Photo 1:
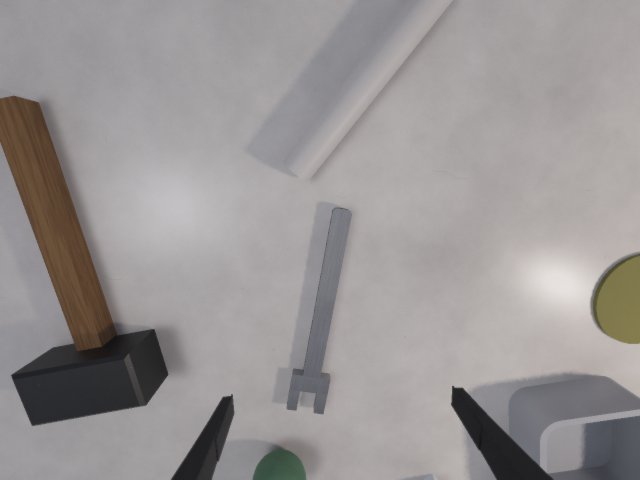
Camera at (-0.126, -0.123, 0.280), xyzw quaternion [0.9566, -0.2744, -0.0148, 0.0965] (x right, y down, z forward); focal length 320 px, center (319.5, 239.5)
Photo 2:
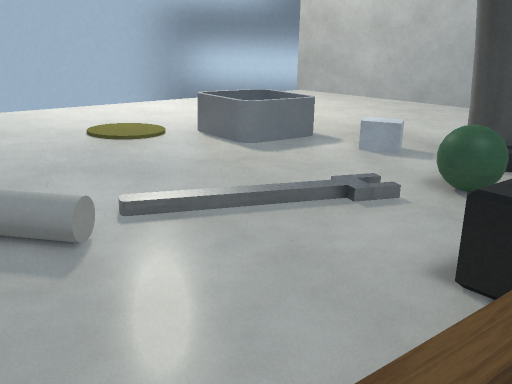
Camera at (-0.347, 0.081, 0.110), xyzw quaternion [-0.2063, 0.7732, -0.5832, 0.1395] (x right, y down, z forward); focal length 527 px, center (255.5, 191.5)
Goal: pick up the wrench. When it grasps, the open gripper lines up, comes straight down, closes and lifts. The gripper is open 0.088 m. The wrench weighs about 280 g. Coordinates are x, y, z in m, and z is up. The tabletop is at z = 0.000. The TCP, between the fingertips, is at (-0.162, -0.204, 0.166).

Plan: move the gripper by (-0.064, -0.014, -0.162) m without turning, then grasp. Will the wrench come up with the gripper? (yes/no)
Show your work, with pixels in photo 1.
Open fingertips: (227, 325) and (322, 322)
Their height above the table: 0.004 m
Way in: a finger hits the wrench at (322, 320).
Answer: no

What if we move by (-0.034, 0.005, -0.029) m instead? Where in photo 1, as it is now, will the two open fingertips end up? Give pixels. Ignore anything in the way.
(184, 388) and (362, 381)

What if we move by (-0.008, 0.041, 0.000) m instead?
(154, 333) and (384, 325)

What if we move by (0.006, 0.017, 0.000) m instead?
(223, 364) and (446, 356)
